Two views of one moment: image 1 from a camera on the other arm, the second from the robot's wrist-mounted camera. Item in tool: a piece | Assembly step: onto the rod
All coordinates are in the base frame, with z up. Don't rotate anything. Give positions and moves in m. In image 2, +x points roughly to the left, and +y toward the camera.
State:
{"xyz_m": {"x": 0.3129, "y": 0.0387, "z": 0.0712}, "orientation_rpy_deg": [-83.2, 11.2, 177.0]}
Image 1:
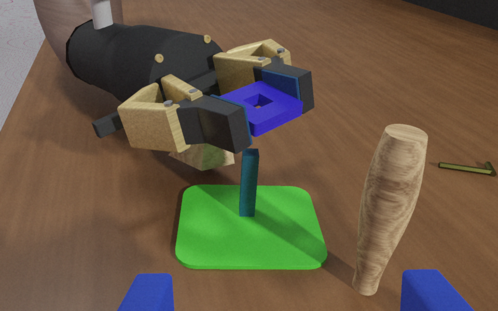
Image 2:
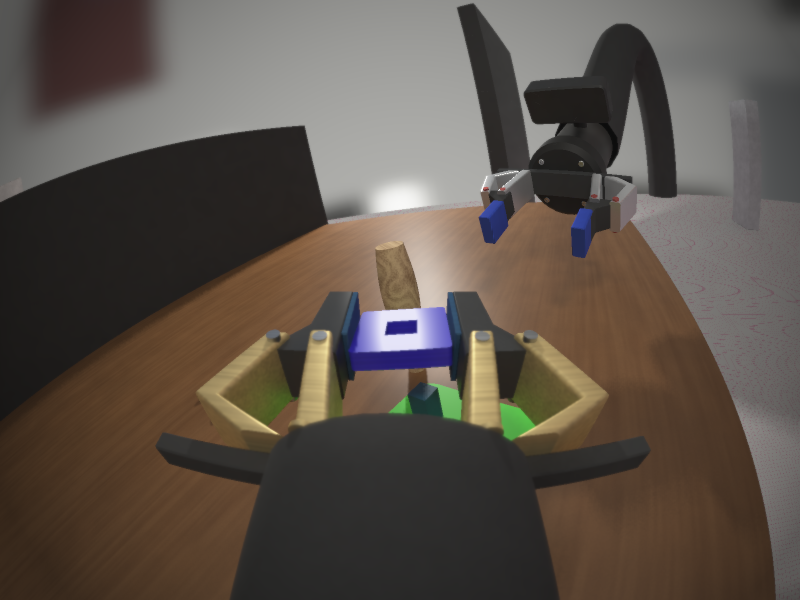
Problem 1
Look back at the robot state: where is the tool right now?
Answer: {"x": 0.3129, "y": 0.0387, "z": 0.0712}
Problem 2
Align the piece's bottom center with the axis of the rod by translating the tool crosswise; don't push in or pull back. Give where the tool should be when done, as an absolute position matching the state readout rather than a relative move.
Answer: {"x": 0.3099, "y": 0.0392, "z": 0.0712}
